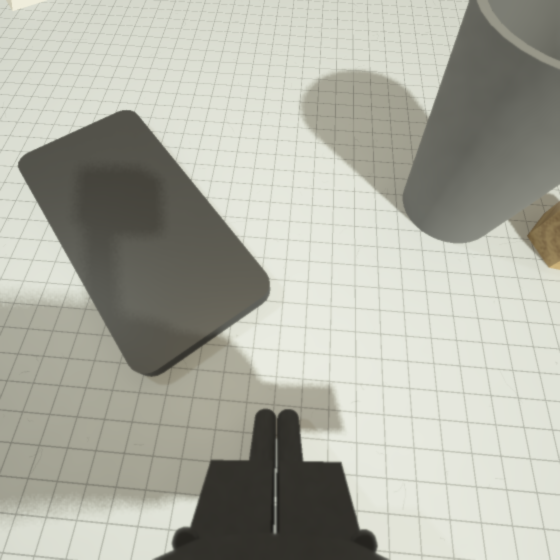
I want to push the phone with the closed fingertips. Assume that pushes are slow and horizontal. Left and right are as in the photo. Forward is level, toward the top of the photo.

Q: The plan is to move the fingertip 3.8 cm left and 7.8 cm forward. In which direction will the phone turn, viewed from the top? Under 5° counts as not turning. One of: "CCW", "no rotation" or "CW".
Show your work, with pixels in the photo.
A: The push goes from (276, 422) to (204, 260).
In the photo, it goes mostly up.
The center of mass is at (137, 222).
The push's line passes right of the center of mass.
Pushing up, right of the center of mass, turns it counterclockwise.
Answer: CCW

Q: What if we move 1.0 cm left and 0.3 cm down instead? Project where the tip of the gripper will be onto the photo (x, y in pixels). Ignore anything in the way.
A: (254, 422)

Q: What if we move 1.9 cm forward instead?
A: (276, 377)
